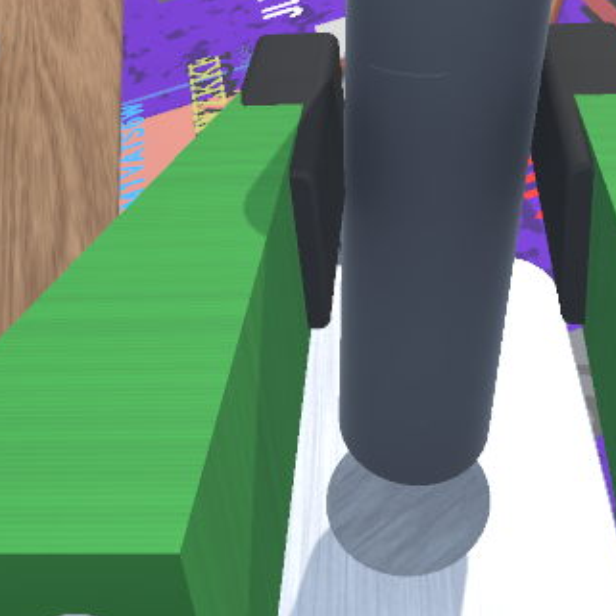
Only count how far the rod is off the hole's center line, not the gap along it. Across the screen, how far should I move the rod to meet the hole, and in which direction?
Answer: 1.7 mm to the left
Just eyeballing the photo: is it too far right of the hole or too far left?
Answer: It's too far right.
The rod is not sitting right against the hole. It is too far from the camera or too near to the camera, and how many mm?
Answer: Too far from the camera, by 3.6 mm.
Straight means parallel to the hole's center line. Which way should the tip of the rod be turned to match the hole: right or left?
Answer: Right
